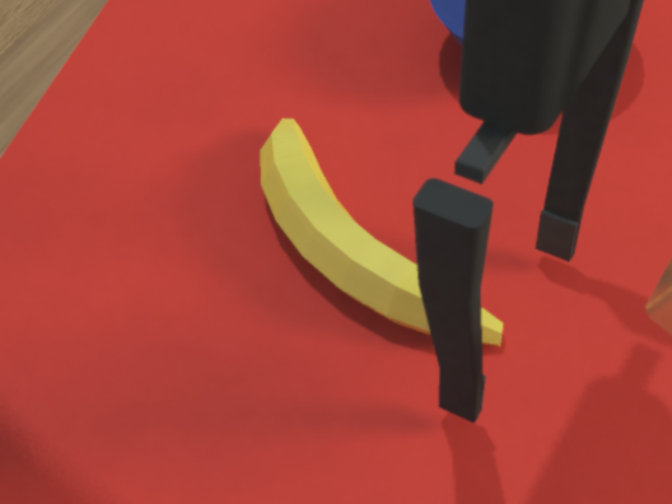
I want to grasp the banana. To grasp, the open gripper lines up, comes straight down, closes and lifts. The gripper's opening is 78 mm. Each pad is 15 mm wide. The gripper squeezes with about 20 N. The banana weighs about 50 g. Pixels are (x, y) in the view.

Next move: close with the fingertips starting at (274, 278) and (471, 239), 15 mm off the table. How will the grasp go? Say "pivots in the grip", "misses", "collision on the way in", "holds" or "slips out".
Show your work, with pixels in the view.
Way in: clear.
The fingers overlap it by 8 mm from their tips.
They meet a corner or a slope.
That's too steep for friction to hold.
Answer: slips out
